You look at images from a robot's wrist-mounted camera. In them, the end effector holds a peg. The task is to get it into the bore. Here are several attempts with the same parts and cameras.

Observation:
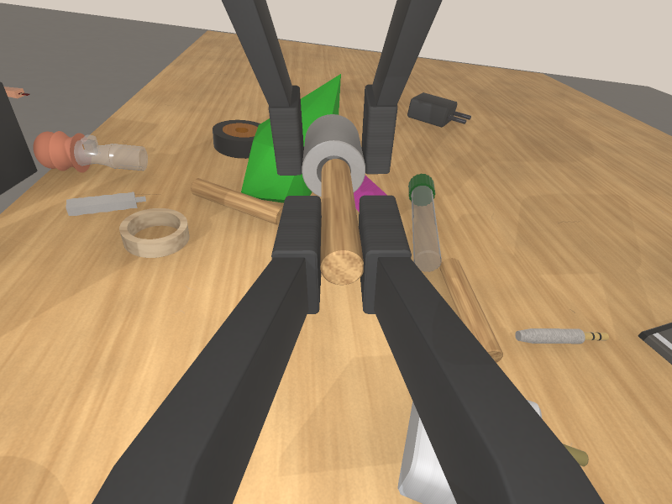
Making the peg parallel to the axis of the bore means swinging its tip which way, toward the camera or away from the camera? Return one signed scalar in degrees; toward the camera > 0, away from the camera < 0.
2
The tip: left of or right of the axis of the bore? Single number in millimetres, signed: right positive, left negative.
0.7
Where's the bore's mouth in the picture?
(333, 171)
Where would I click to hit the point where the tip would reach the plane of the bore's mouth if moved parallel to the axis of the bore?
(335, 165)

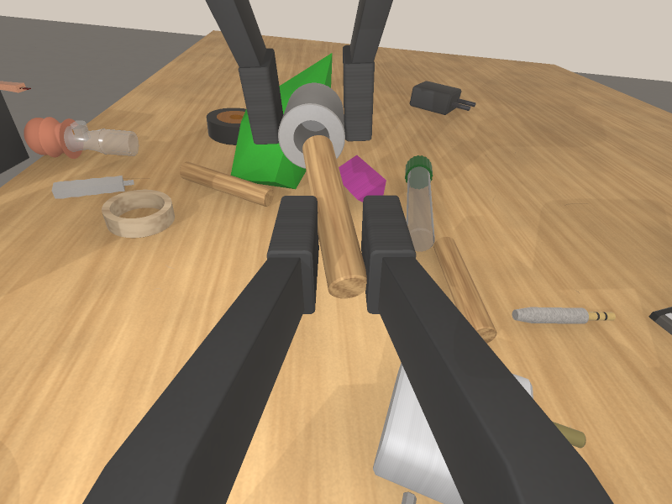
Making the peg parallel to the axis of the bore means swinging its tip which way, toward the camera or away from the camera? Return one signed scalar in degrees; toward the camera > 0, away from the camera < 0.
-14
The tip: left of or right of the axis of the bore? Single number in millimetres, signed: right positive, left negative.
2.4
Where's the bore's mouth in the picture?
(311, 138)
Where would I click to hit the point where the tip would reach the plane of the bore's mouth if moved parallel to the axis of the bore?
(318, 138)

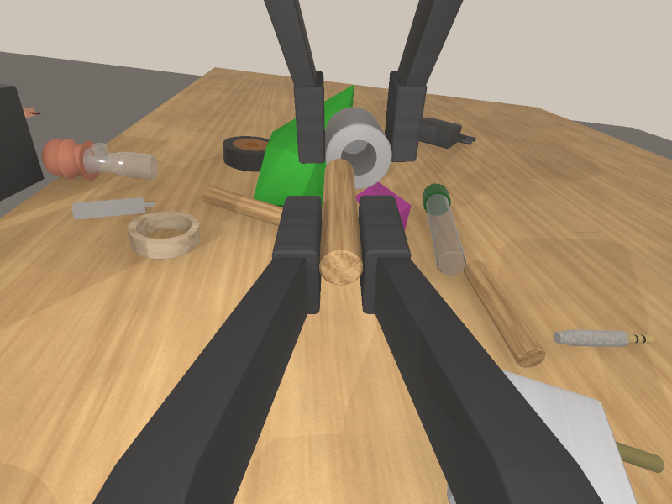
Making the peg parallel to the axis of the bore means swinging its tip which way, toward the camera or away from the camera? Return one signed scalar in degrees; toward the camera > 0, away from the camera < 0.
-3
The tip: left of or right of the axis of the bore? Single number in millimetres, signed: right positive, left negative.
-7.9
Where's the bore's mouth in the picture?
(358, 158)
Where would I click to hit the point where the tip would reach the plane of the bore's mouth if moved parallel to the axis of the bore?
(338, 170)

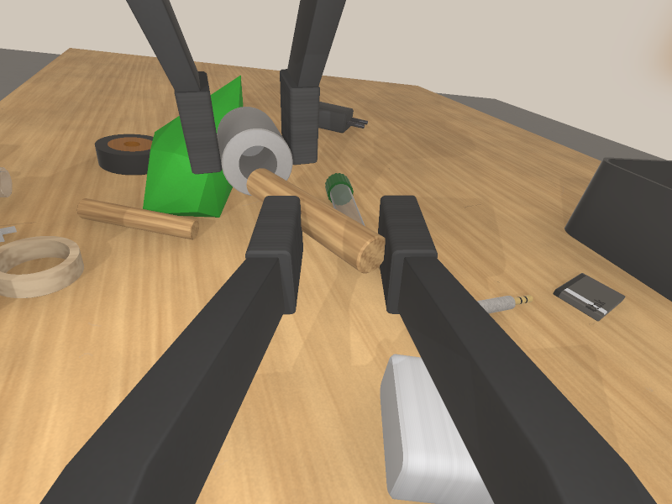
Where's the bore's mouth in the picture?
(258, 164)
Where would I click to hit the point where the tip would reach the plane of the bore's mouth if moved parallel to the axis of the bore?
(258, 180)

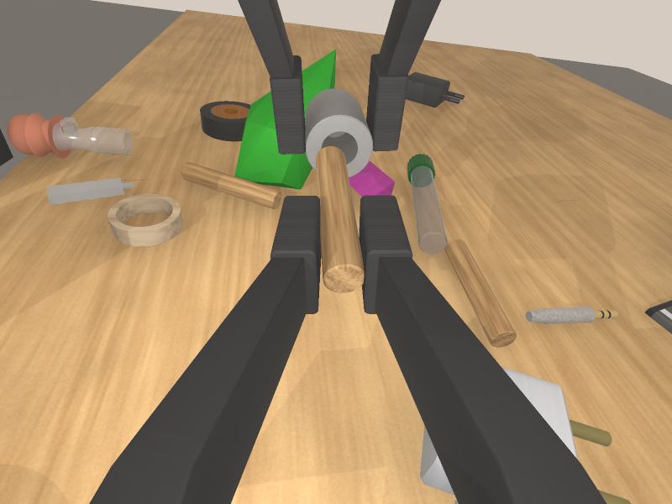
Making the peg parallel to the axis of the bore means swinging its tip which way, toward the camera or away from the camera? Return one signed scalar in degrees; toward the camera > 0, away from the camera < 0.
-5
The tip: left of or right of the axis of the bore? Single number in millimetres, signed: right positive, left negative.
-3.8
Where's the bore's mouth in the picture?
(339, 149)
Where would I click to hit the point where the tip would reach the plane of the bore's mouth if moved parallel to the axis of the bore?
(329, 155)

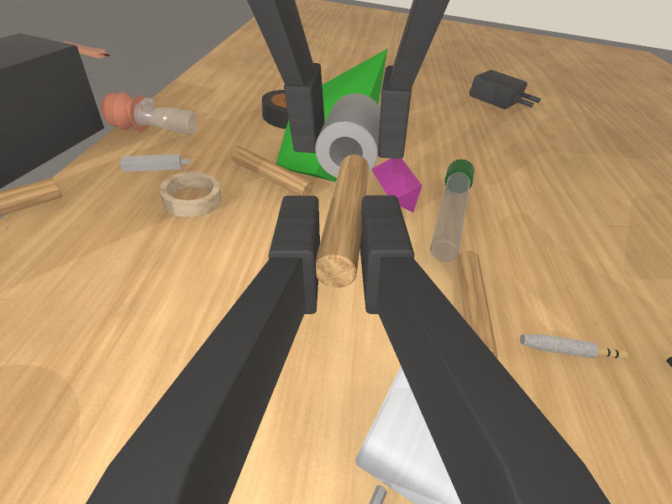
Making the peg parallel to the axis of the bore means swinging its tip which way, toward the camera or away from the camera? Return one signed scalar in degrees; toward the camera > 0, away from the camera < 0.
4
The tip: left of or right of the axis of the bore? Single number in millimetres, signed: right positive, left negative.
4.7
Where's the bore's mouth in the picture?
(345, 152)
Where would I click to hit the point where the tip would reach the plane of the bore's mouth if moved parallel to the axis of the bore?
(358, 153)

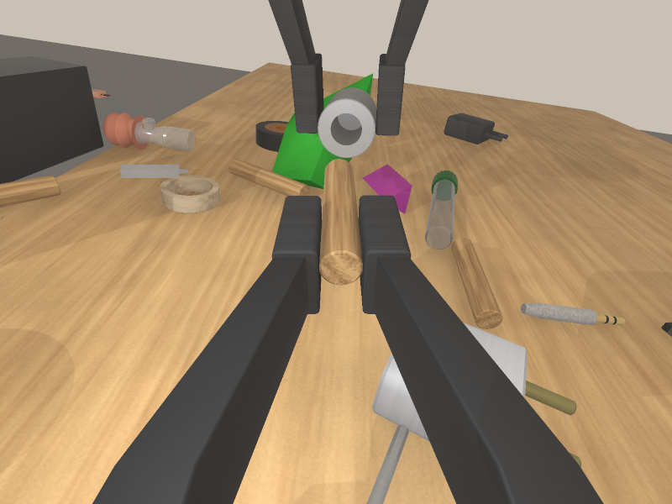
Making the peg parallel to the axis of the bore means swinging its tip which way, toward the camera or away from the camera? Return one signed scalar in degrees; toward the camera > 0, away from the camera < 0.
-2
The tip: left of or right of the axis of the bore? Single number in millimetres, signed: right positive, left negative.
2.8
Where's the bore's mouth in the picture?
(346, 129)
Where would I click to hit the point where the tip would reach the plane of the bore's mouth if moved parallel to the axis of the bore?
(346, 149)

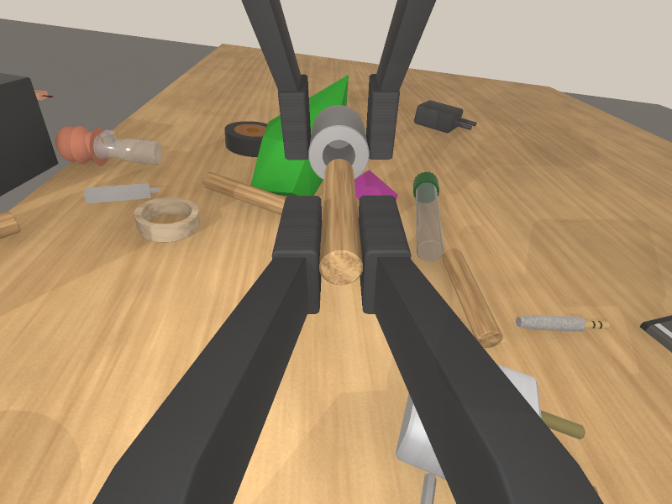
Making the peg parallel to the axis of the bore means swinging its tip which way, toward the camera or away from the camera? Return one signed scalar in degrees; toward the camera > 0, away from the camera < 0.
0
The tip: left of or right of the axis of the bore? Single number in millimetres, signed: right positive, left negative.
0.0
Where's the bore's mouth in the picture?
(338, 156)
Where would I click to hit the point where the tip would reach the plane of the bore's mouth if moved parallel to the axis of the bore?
(338, 156)
